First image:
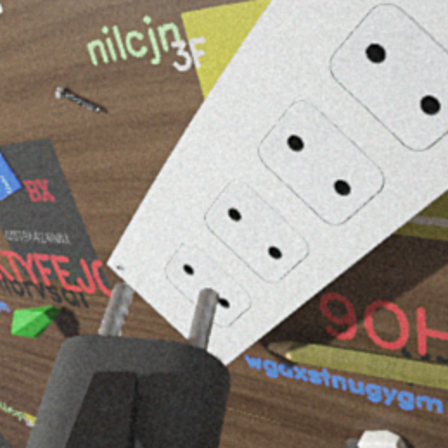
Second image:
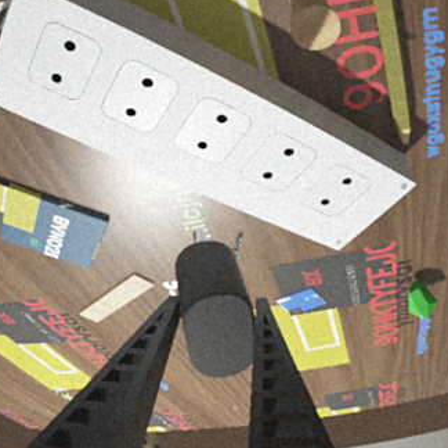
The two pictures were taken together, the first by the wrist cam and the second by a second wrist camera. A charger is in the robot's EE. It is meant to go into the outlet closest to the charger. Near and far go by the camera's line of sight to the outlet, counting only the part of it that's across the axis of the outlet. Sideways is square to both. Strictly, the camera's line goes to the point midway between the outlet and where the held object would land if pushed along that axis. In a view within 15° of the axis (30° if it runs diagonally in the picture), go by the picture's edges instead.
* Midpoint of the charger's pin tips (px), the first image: [166, 289]
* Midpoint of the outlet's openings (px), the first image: [318, 165]
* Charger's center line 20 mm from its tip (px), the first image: [143, 369]
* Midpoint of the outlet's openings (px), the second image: [211, 132]
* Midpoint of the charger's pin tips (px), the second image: [201, 254]
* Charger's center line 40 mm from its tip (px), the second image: [216, 320]
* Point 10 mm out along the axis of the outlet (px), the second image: [210, 145]
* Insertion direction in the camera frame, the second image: [-0.05, -0.70, 0.71]
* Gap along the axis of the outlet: 70.2 mm
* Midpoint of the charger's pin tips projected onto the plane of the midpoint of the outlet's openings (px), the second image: [209, 137]
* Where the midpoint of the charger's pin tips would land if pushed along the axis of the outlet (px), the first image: [308, 158]
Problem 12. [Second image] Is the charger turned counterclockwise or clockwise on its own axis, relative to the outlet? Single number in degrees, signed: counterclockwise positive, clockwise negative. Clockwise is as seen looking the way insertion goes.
+34
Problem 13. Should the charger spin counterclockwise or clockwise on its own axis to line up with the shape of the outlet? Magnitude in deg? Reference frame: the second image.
Clockwise, 34 degrees
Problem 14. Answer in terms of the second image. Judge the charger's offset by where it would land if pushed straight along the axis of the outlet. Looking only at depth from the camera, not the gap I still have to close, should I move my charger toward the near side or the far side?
Toward the near side.
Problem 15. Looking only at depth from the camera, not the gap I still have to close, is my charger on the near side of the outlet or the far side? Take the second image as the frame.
It's on the far side.
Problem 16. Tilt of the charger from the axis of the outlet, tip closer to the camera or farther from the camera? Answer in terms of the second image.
Farther
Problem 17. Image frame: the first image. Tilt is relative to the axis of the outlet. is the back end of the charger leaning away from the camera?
no
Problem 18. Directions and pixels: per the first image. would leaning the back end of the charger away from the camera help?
yes
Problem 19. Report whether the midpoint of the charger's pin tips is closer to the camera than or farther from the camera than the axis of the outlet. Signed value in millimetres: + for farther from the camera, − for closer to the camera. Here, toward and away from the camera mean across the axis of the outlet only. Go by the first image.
+0.8
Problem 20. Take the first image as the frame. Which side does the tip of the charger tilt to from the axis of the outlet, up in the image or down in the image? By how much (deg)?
Up, 24 degrees
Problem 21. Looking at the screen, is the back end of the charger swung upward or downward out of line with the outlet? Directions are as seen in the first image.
downward
